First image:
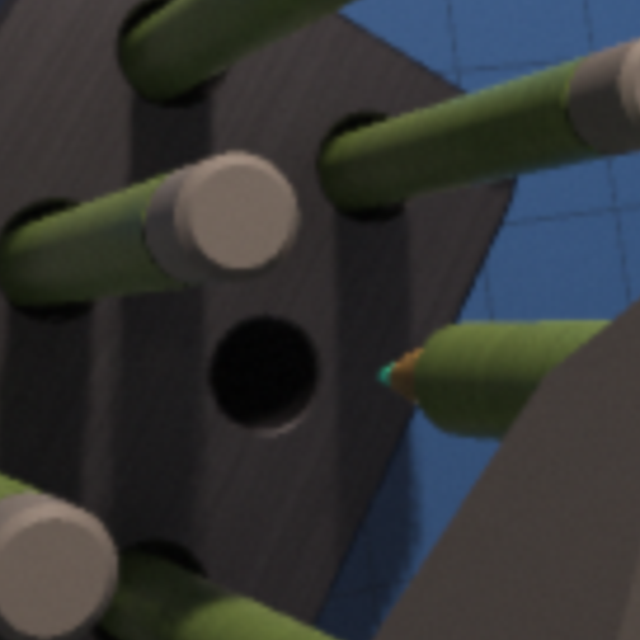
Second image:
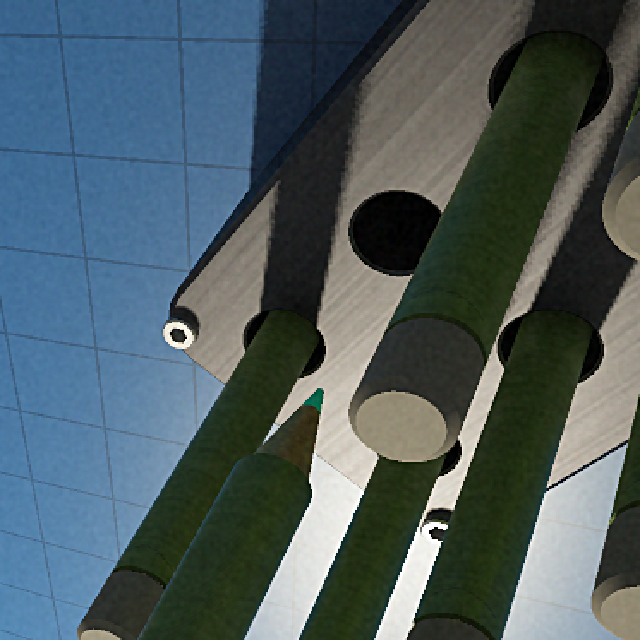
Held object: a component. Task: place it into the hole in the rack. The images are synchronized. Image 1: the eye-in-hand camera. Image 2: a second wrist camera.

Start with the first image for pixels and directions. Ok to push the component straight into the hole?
Yes. It's lined up and straight, so push it straight in.
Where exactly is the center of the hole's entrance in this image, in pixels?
(265, 374)
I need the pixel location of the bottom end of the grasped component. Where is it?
(383, 376)
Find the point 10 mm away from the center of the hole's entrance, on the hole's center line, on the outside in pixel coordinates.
(291, 376)
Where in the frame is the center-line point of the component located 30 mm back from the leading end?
(509, 381)
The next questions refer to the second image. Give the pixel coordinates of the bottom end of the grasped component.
(320, 391)
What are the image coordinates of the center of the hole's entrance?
(397, 234)
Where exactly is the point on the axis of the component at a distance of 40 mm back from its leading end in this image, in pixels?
(215, 592)
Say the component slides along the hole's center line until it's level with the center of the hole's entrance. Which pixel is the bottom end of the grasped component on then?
(400, 237)
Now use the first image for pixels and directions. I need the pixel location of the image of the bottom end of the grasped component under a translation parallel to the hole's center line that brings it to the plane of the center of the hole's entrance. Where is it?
(261, 370)
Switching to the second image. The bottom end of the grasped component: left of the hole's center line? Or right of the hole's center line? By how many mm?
Right, 0.7 mm
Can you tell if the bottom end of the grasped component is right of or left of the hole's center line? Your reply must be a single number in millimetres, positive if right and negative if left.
0.7
